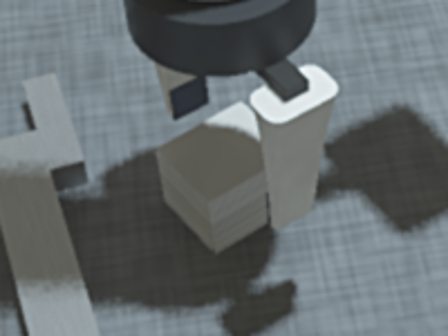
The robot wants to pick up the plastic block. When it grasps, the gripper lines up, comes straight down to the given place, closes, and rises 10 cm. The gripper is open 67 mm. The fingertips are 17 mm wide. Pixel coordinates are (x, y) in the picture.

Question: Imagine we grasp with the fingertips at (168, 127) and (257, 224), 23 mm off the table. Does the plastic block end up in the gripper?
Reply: Yes.
